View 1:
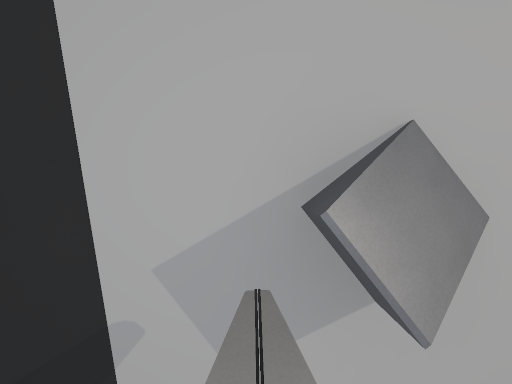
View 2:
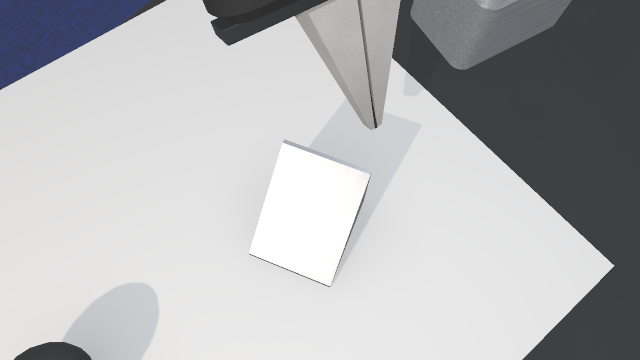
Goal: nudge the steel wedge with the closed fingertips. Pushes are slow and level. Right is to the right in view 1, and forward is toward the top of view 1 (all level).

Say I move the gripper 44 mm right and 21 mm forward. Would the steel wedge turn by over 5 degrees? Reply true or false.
true

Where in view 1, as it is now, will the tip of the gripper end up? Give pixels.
[419, 221]

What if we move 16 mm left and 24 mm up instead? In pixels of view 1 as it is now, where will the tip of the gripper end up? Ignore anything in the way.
[180, 333]

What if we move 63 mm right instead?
[486, 297]

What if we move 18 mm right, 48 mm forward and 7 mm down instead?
[319, 125]

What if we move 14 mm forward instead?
[257, 244]
